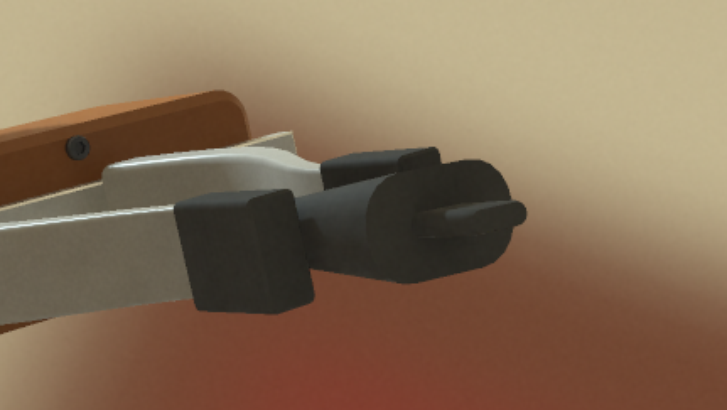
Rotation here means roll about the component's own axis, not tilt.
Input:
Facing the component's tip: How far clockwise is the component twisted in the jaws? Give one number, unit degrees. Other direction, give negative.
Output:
4
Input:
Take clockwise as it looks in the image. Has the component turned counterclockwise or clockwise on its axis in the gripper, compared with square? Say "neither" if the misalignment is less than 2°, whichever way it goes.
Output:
clockwise
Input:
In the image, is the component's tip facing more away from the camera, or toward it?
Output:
toward
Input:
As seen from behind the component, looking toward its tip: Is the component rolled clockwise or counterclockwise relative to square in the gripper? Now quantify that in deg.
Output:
counterclockwise, 4°
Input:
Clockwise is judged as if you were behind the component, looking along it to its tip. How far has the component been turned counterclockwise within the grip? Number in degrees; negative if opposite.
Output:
4
